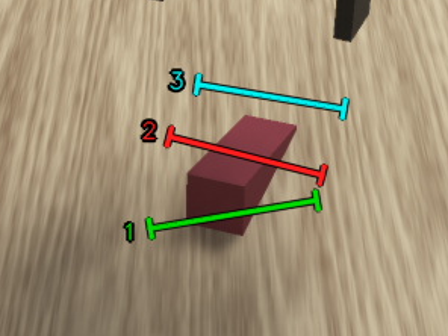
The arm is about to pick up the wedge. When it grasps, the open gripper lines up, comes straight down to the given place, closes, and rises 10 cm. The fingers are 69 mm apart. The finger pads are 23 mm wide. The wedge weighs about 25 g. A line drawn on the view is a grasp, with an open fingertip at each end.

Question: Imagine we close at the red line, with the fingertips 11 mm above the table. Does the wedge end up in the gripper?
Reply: Yes
